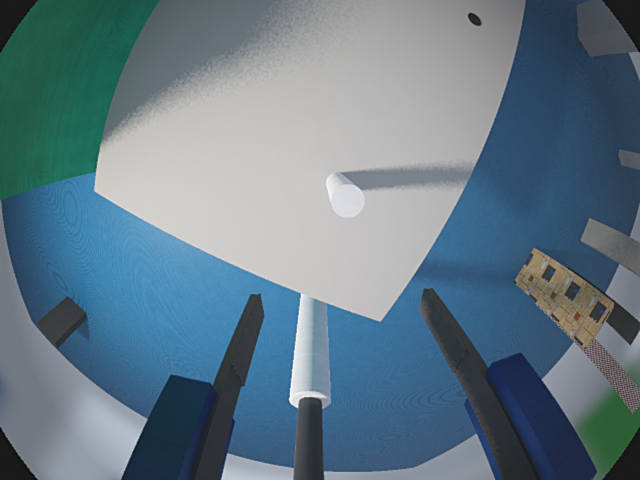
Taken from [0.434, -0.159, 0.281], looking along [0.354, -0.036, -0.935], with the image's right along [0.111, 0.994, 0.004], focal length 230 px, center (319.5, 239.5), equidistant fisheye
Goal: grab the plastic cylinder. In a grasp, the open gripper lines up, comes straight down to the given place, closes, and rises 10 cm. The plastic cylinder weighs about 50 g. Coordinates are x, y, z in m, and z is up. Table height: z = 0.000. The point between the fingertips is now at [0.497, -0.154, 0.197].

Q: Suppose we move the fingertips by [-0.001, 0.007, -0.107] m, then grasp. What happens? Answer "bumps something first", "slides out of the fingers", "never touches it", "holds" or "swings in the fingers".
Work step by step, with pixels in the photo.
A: Open fingertips: [297, 228] and [381, 226]
Their height above the table: 0.090 m
Way in: clear.
Between the pads: nothing. They close 0.009 m to the side of it.
Answer: never touches it
